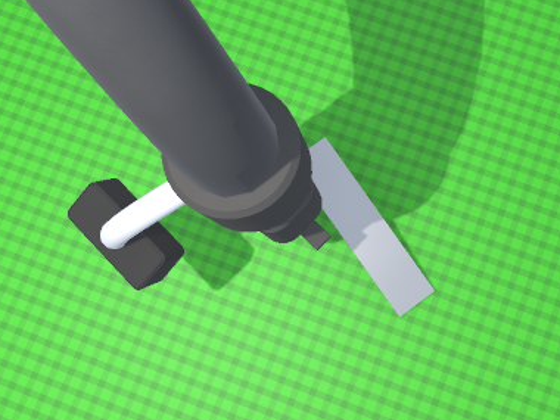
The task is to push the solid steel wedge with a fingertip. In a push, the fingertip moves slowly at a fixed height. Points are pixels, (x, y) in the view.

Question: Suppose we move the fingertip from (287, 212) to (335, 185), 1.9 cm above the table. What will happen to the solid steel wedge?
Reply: It slides, and turns clockwise by about 20° (seen from above).
